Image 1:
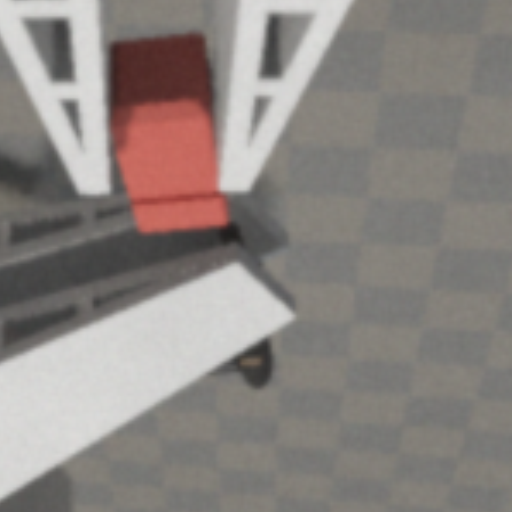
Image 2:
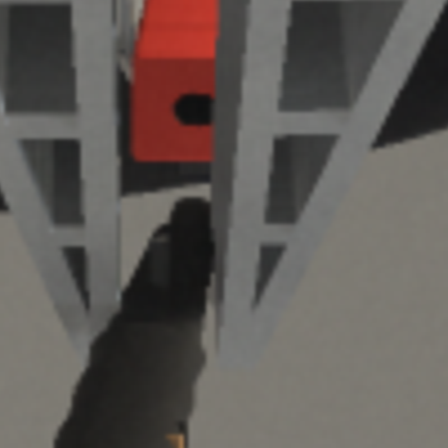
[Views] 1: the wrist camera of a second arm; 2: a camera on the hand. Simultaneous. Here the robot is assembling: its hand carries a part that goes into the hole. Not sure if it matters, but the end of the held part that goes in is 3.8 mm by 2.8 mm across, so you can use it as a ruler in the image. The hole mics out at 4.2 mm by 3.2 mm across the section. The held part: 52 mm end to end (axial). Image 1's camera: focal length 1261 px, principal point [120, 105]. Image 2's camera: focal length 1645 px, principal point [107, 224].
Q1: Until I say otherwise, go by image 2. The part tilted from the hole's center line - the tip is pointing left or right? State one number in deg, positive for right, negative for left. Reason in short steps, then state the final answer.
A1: Tip at [193, 210]
30 mm back along its center line: [134, 394]
If it were straight, that would be at [176, 396]
The difference has a component of 41.2 px left
At about 13.89 px/mm, that's 41.2 / 13.89 = 3.0 mm
Its tail end leans asin(3.0 / 30) = 6° that way, so its tip points right
Answer: 6
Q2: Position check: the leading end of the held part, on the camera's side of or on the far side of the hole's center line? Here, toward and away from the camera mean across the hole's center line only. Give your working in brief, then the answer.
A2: Image 2: tip at [193, 210], hole at [196, 109]
Image 1: tip at [229, 234], hole at [182, 188]
Let g be the gap along the axis, d the offset away from image 2's camera, and s the offset to the right in image 2
s ≈ 0.7 mm
In image 2 it looks 8.8 mm out along the axis: 0.39 g + 0.92 d - 0.01 s = 8.8
In image 1 it looks 7.2 mm out along the axis: 0.55 g + 0.06 d + 0.83 s = 7.2
Solving: g = 11.5 mm, d = 4.7 mm
Answer: far side
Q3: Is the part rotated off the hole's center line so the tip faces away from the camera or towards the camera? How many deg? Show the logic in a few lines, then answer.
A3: If it were straight, the part would be seen about 27° from end-on
It's seen about 28° from end-on
Its tail end leans 28 - 27 = 1° away from the camera, so its tip points towards the camera
Answer: towards, 1°
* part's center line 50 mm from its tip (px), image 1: [256, 361]
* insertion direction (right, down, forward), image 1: [-0.16, -0.59, -0.79]
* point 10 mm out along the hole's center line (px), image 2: [191, 154]
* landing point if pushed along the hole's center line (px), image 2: [199, 156]
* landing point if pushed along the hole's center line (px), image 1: [220, 186]
